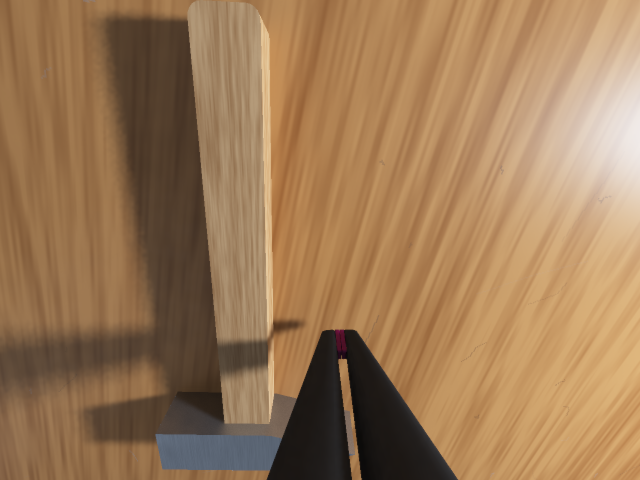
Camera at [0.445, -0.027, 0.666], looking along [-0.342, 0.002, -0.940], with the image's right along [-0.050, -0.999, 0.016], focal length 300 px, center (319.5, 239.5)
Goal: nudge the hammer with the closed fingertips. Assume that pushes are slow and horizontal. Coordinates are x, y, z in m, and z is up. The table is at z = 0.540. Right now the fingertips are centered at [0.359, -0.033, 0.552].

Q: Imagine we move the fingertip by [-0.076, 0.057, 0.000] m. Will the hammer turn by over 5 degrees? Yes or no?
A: Yes
